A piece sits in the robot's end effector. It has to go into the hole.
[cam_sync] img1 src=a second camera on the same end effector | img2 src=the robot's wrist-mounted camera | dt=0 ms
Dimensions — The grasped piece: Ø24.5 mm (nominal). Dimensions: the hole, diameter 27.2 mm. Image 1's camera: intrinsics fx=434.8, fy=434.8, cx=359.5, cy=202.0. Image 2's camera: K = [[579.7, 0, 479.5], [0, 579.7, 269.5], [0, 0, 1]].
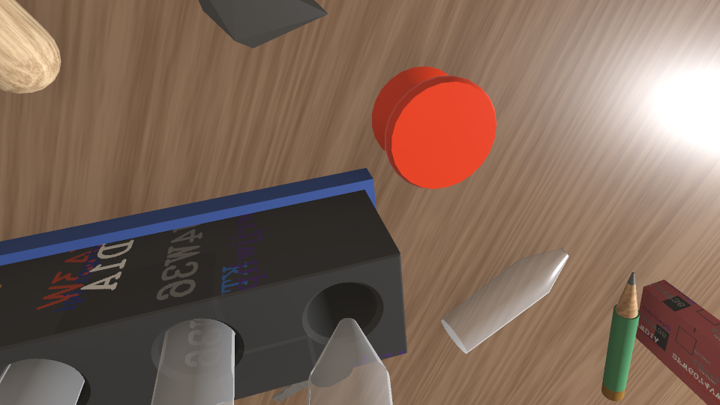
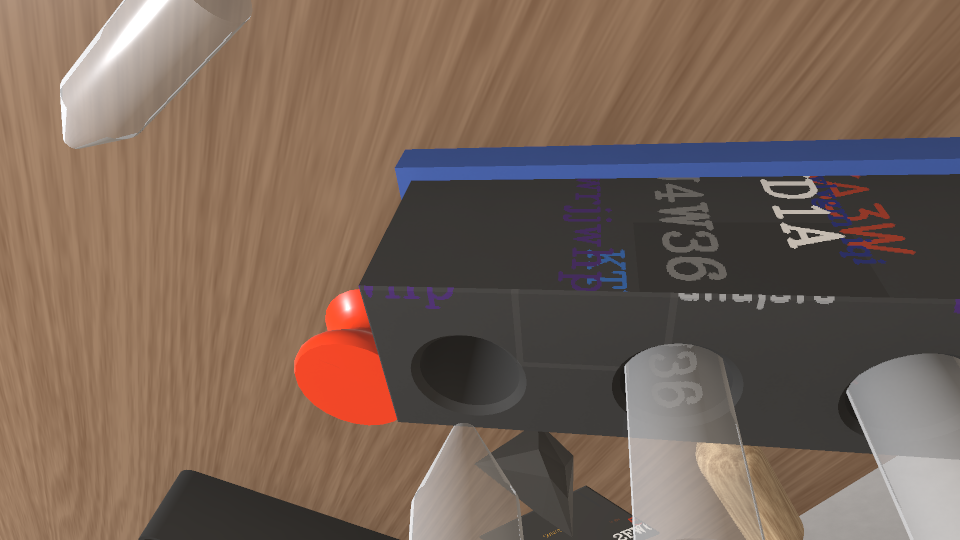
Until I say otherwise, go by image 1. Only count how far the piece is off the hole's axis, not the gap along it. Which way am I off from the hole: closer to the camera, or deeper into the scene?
Closer to the camera.

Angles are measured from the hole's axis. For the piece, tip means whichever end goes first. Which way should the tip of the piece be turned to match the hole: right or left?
Left

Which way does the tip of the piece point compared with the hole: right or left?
Right

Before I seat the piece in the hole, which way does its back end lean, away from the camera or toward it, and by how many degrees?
Away from the camera, by 3 degrees.

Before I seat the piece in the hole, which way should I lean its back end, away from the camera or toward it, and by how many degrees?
Toward the camera, by 3 degrees.
